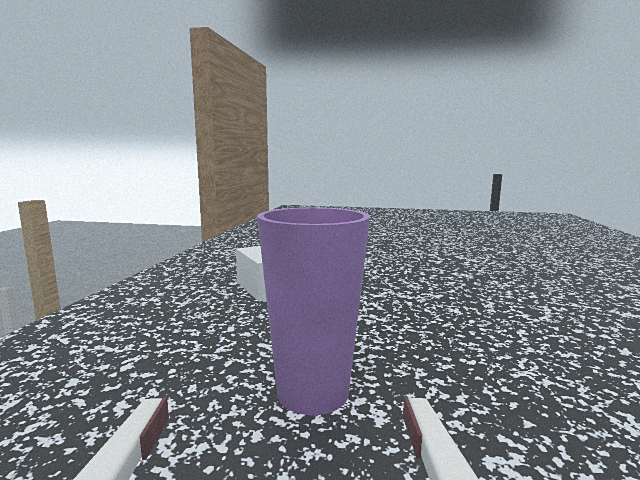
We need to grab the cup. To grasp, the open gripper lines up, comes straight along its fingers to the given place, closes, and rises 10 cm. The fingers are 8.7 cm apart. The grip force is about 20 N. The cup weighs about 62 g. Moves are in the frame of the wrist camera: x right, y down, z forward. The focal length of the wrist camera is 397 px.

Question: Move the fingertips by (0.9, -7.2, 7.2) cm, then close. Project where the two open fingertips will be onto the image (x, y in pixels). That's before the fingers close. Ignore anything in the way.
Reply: (234, 222) and (391, 222)

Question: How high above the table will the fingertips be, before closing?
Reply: 11.0 cm

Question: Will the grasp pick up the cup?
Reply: Yes
